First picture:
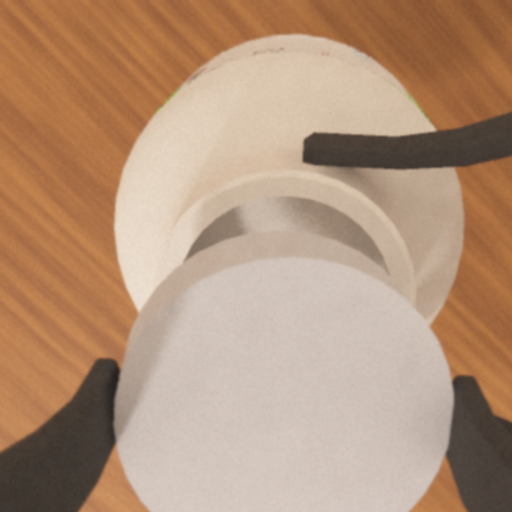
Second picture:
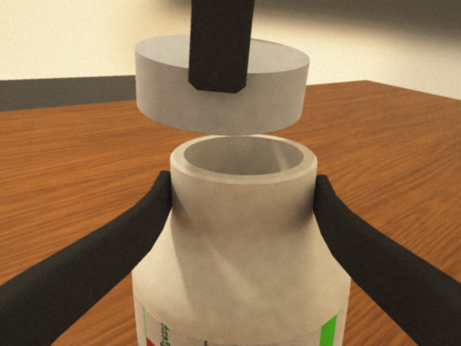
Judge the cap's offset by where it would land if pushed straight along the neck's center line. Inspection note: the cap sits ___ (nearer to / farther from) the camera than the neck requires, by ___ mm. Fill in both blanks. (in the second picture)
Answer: Farther from, 0.8 mm

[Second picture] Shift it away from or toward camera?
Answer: Toward

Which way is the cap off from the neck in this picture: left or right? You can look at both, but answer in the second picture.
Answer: left

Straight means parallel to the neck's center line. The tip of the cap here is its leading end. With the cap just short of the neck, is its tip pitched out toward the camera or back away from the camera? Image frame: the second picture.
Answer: Back away from the camera

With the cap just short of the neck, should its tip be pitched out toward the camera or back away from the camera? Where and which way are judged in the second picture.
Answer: Out toward the camera

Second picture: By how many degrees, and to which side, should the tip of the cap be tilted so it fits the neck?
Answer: 4° to the right

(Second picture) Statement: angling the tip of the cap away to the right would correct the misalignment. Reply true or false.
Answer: true

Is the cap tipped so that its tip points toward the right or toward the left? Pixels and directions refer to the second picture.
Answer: Its tip points toward the left.
